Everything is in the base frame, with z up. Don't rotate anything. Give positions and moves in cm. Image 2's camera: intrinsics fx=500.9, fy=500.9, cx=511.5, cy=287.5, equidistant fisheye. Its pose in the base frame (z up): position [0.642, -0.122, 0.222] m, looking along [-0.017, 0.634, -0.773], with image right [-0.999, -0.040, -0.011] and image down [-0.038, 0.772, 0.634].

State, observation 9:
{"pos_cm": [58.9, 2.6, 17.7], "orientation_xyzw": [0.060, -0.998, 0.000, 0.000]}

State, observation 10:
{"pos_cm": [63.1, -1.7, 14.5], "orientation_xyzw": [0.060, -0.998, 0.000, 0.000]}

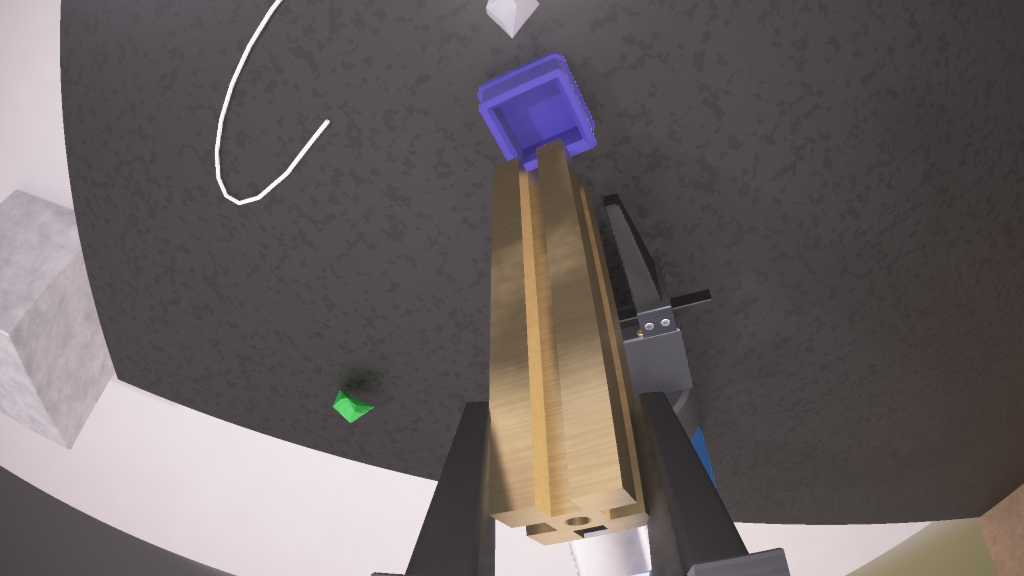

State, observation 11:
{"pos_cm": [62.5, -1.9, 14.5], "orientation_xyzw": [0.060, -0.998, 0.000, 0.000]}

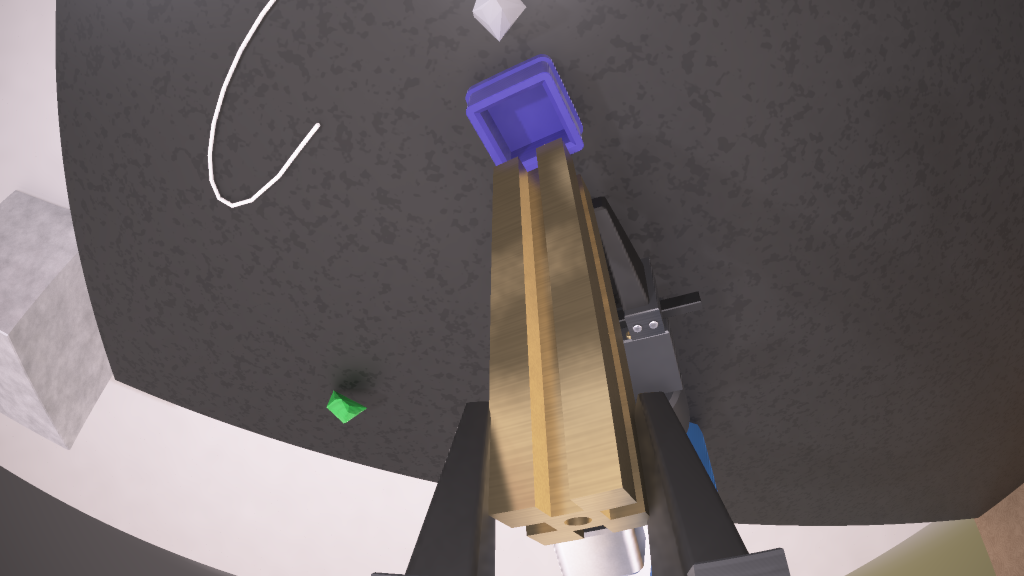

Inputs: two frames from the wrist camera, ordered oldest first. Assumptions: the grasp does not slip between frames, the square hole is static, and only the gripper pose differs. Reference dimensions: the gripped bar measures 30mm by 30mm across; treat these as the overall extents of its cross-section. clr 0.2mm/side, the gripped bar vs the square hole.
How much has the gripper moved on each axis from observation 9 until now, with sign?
[3.6, -4.5, -3.2]
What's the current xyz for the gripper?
[62.5, -1.9, 14.5]
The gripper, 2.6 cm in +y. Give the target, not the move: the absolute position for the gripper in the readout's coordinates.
[62.5, 0.7, 14.5]
